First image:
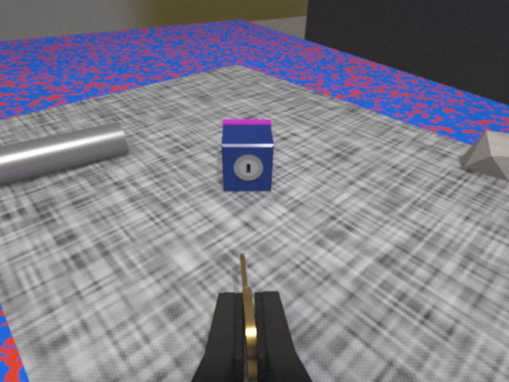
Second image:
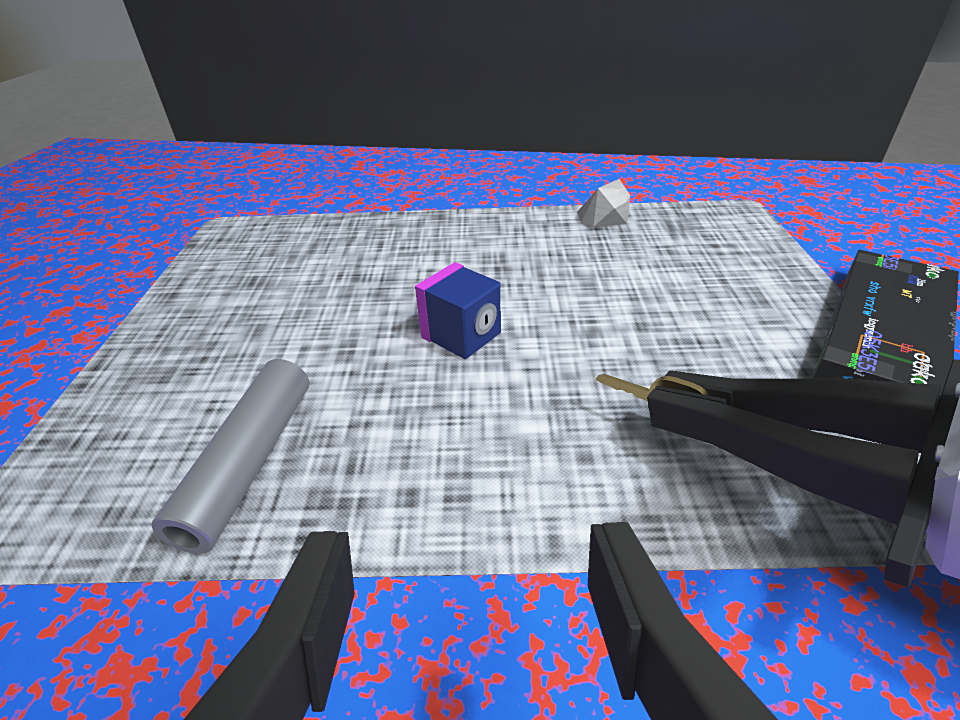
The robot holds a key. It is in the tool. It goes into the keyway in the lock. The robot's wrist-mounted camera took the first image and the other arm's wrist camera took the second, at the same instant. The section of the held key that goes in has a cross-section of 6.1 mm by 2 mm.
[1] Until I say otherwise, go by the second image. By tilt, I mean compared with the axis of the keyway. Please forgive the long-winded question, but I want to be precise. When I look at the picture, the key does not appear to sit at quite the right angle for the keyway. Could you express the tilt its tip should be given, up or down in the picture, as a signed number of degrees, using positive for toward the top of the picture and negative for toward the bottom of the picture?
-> +6.4°

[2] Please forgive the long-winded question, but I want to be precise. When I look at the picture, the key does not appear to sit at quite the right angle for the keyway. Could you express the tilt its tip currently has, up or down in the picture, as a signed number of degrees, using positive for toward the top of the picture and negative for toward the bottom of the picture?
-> -6.4°

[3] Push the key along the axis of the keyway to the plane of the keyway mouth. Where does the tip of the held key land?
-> (481, 322)

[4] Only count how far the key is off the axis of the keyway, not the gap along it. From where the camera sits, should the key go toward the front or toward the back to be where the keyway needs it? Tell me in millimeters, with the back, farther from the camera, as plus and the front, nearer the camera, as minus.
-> +3 mm

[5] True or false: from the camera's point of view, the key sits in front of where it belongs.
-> True

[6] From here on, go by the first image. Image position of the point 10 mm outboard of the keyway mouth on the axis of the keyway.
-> (248, 177)

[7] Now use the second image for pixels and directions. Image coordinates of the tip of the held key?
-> (597, 377)

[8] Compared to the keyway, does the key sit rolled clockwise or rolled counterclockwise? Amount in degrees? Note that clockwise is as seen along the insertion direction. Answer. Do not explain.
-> Counterclockwise, 1.3°

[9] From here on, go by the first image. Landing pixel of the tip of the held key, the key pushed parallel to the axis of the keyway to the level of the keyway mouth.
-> (241, 167)

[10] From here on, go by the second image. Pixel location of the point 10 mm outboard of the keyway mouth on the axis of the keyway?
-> (500, 326)

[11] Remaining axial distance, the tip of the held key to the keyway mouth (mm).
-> 73 mm

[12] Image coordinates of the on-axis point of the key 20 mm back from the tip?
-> (636, 391)

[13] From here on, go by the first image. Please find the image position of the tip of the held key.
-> (241, 254)

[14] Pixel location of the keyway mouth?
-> (248, 168)

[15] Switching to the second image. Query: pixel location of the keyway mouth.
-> (486, 319)

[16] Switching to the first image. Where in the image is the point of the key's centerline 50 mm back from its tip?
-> (251, 358)

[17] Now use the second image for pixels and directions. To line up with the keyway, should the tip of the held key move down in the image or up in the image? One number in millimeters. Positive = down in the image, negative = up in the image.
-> -3

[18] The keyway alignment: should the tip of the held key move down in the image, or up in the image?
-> Up
